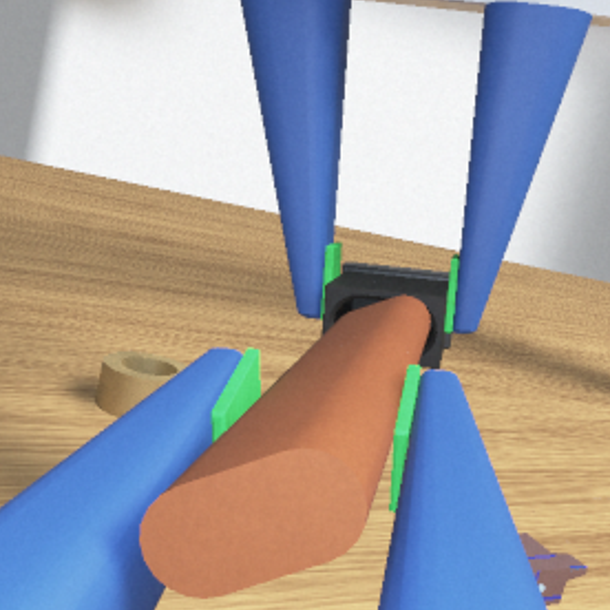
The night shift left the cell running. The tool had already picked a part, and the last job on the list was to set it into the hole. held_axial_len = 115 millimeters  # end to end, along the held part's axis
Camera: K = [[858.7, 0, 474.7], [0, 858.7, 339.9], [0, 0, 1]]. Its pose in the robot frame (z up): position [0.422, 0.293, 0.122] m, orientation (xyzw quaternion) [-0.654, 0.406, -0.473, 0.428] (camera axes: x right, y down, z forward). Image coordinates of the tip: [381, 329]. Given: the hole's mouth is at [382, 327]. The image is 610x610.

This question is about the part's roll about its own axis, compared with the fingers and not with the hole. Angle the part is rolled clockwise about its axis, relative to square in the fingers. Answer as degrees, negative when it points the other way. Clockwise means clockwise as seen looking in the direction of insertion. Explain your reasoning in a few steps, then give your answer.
Across its tip, its midline runs from [372, 304] to [390, 353]
Square in the fingers, that would run from [383, 303] to [379, 354]
So it's rolled about 25° counterclockwise
=> -25
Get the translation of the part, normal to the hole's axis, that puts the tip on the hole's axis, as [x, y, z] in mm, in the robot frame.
[0.0, 0.0, -0.1]
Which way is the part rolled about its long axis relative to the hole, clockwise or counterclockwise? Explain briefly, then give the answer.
Across its tip, its midline runs from [372, 304] to [390, 353]
Matched to the hole, that would run from [383, 303] to [379, 354]
So it's rolled about 25° counterclockwise
=> counterclockwise
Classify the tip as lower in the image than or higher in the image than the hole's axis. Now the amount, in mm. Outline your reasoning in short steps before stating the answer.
Tip at [381, 329], hole at [382, 327]
Gap along the axis ≈ 2.5 mm
Pushed straight in, it lands at [382, 327]
Its miss has a component of 0.5 px up in the image
Scale that way ≈ 4.26 px/mm
Offset = 0.5 / 4.26 = 0.1 mm
=> 0.1 mm higher
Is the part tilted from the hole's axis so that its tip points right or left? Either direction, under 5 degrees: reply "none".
none
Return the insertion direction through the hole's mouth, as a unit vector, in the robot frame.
[0.97, 0.22, -0.01]
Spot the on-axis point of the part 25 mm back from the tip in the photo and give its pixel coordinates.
[367, 349]
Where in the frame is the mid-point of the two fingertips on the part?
[333, 394]
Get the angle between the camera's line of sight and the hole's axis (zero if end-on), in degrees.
11
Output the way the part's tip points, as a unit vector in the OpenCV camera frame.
[0.00, -0.18, 0.98]
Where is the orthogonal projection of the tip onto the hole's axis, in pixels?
[381, 329]
